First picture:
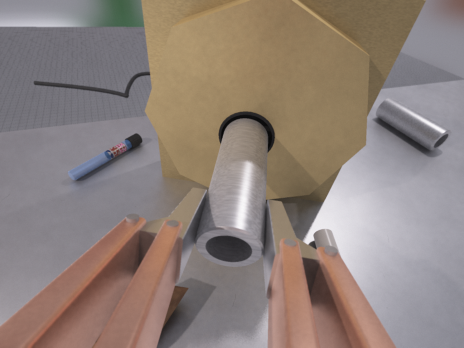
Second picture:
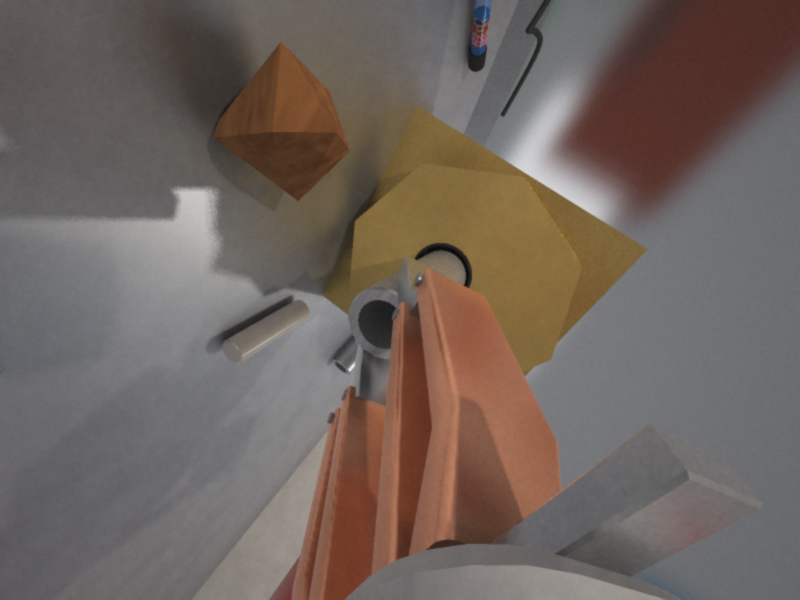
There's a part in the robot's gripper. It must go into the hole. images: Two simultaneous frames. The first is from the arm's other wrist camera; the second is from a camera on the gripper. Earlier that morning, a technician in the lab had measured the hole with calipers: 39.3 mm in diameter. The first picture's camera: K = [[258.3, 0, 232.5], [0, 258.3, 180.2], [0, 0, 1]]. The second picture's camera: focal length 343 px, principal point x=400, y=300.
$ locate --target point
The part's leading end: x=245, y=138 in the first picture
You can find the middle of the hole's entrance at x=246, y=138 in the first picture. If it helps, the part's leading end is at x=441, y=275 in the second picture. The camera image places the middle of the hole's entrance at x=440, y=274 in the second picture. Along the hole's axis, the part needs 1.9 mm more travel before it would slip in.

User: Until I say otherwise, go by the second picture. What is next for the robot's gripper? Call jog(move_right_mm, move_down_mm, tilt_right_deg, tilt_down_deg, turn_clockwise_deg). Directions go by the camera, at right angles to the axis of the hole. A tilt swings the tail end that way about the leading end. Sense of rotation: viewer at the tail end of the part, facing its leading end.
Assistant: jog(-1.0, -0.1, 0, 0, 0)
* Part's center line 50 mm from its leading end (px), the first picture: x=238, y=183
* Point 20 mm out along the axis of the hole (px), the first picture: x=243, y=153
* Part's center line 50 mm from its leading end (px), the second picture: x=416, y=295
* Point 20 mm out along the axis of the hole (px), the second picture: x=432, y=281
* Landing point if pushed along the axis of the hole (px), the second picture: x=441, y=274
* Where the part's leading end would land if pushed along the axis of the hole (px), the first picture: x=245, y=137
